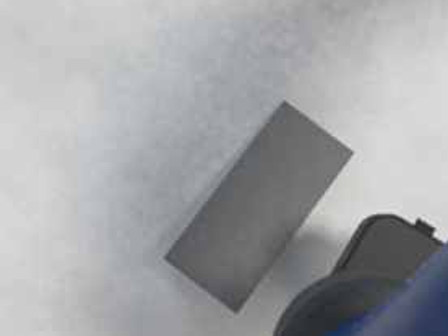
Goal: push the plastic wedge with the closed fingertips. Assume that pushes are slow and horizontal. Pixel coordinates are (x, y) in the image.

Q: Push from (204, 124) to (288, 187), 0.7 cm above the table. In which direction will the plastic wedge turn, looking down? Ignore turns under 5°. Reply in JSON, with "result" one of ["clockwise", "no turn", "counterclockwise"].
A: {"result": "clockwise"}
